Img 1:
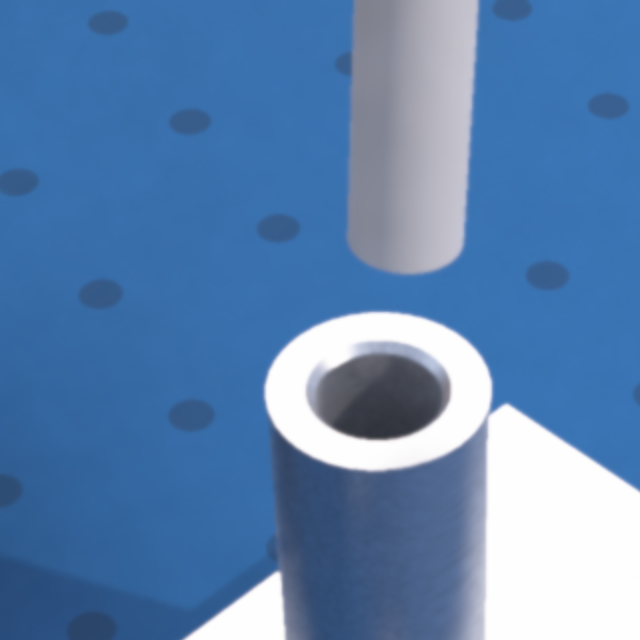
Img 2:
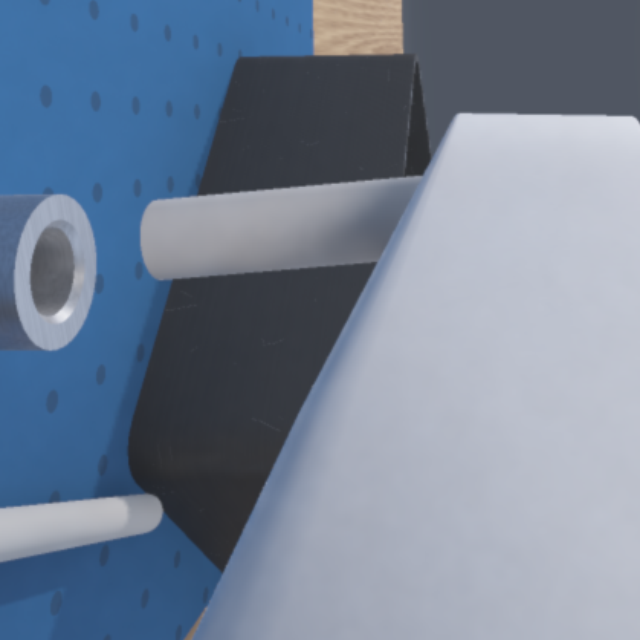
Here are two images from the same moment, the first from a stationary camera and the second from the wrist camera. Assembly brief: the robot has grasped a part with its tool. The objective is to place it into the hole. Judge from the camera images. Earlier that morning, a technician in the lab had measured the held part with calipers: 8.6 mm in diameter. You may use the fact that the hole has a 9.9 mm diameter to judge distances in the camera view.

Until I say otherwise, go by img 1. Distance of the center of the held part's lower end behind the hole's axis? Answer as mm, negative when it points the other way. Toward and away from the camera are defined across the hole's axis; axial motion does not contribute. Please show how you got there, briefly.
Img 1: leading end at (405, 238), hole at (378, 389)
Img 2: leading end at (159, 239), hole at (58, 271)
Let g be the gap along the axis, d the offset away from img 1's camera, and s the offset to the right in img 1
s ≈ 2.3 mm
In img 1 it looks 11.1 mm out along the axis: 0.72 g + 0.69 d = 11.1
In img 2 it looks 9.6 mm out along the axis: 0.88 g - 0.44 d + 0.17 s = 9.6
Solving: g = 12.2 mm, d = 3.4 mm
=> 3.4
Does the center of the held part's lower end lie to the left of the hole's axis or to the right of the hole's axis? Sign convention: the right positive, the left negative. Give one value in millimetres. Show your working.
Leading end at (405, 238), hole at (378, 389)
Gap along the axis ≈ 12.2 mm
Pushed straight in, it lands at (407, 358)
Its miss has a component of 29.4 px to the right
Scale that way ≈ 13.0 px/mm
Offset = 29.4 / 13.0 = 2.3 mm
=> 2.3
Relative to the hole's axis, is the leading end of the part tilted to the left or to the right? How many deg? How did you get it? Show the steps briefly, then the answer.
Leading end at (405, 238)
20 mm back along its center line: (415, 5)
If it were straight, that would be at (401, 17)
The difference has a component of 14.7 px to the right
At about 14.46 px/mm, that's 14.7 / 14.46 = 1.0 mm
Its rear end leans asin(1.0 / 20) = 3° that way, so its leading end points to the left
=> Left, 3°
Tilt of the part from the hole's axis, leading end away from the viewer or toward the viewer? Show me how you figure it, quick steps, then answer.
If it were straight, the part would be seen about 49° from end-on
It's seen about 54° from end-on
Its rear end leans 54 - 49 = 5° away from the viewer, so its leading end points toward the viewer
=> Toward
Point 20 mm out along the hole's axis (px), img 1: (372, 186)
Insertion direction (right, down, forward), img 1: [-0.02, 0.68, 0.74]
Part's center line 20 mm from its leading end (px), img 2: (340, 223)
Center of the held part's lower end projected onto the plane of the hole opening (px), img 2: (49, 240)
